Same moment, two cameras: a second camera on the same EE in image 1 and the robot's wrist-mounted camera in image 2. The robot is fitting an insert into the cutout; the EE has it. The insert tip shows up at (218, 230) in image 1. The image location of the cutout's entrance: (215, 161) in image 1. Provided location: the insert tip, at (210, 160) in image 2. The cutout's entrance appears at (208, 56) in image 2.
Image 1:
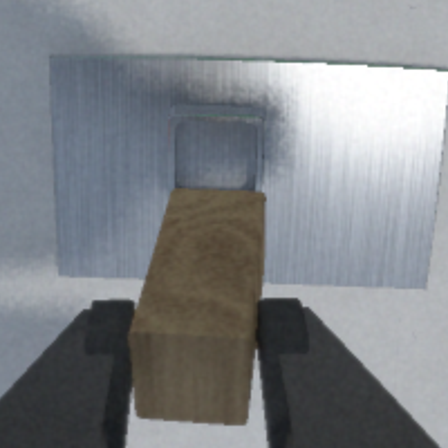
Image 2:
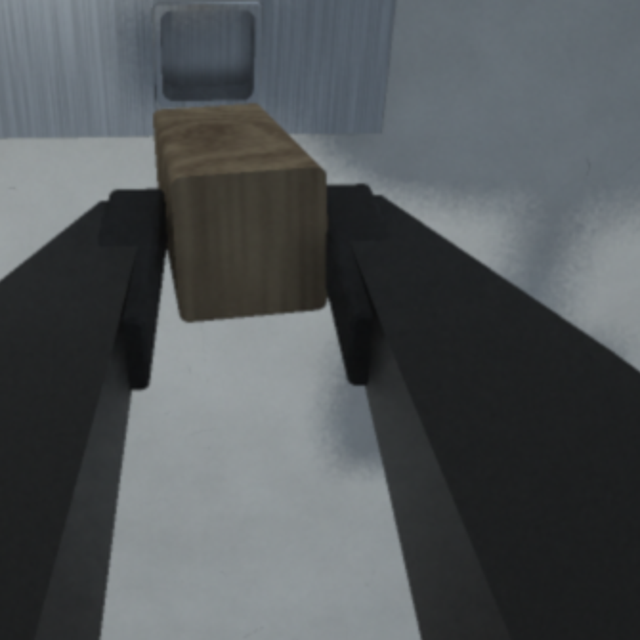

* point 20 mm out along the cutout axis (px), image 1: (214, 181)
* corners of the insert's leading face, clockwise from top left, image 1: (170, 188), (266, 191), (264, 271), (174, 266)
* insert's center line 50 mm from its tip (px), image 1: (190, 377)
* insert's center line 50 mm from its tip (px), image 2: (251, 244)
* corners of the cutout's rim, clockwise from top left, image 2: (159, 10), (255, 10), (253, 100), (162, 101)
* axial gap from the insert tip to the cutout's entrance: 60.3 mm
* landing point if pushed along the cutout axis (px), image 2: (202, 59)
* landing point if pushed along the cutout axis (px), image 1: (220, 159)
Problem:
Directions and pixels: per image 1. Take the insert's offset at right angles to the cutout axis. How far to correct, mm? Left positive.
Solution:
1.4 mm
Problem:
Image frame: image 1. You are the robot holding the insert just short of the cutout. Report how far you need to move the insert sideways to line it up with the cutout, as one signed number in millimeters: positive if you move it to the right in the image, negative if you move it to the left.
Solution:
-1.4 mm
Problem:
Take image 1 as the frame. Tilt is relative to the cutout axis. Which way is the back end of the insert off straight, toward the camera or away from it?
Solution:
Away from the camera, by 12.1°.
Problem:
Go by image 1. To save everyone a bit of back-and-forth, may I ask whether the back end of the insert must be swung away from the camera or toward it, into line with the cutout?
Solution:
Toward
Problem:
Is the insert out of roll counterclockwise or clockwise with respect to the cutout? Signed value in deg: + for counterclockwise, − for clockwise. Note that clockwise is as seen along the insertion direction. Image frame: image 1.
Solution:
1.7
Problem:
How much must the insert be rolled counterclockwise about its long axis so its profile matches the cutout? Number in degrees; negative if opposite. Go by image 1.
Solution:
-1.7
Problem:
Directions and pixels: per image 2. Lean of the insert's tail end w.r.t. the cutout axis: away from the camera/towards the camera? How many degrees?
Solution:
towards, 11.6°
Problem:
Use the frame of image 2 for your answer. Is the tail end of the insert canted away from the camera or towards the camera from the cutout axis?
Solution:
towards
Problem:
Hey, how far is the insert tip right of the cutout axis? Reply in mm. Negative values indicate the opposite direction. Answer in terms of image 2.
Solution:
-1.5
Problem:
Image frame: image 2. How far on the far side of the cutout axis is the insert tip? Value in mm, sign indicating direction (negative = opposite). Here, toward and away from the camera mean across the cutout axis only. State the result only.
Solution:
0.6
